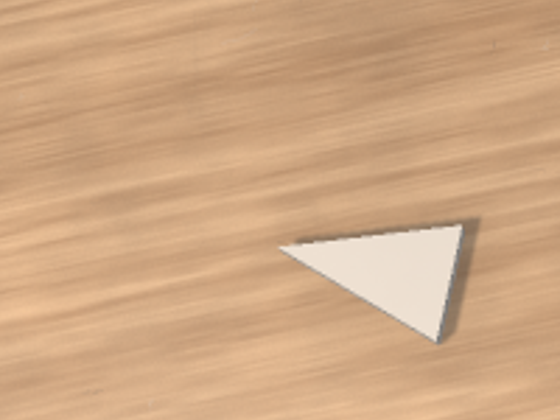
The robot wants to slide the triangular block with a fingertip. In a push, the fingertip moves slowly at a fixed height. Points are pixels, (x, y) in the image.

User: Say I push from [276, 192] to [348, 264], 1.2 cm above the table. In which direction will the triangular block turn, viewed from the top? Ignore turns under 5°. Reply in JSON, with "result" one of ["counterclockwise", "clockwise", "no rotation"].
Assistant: {"result": "counterclockwise"}
